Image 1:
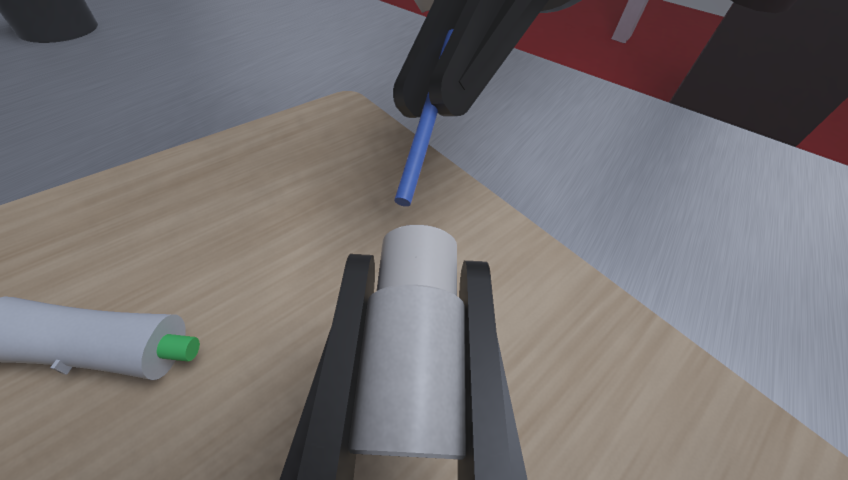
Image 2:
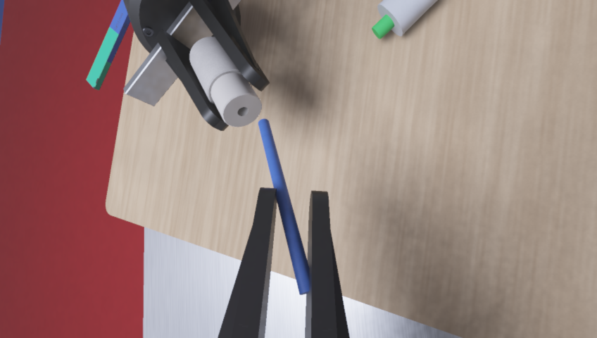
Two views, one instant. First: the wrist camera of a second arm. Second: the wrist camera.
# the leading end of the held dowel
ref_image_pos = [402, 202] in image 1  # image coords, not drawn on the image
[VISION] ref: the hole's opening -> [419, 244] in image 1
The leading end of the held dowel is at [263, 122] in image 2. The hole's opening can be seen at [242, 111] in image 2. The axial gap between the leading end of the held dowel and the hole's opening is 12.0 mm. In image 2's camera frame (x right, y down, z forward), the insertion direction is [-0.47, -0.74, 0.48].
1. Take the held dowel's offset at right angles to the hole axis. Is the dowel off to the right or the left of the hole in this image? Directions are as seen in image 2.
The right
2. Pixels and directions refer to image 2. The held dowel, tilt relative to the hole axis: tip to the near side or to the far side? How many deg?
3.8 degrees to the far side
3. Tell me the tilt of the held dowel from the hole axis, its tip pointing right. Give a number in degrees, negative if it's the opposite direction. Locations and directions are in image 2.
12.9
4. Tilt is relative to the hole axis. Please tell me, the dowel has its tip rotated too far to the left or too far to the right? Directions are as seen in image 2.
Too far to the right.
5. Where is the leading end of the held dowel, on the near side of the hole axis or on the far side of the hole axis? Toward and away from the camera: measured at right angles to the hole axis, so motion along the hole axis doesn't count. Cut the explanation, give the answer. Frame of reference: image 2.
near side
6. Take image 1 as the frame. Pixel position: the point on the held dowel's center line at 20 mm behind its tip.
[421, 139]
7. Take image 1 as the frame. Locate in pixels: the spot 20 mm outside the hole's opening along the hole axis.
[423, 178]
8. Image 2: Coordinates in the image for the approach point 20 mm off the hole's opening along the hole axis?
[262, 145]
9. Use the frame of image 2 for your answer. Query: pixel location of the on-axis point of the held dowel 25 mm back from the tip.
[277, 176]
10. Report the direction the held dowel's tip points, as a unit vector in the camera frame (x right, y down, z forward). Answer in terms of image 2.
[-0.26, -0.81, 0.53]
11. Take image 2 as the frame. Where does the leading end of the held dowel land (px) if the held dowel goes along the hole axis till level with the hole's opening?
[251, 103]
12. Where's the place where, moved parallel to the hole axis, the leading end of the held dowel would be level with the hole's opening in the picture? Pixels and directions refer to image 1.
[398, 243]
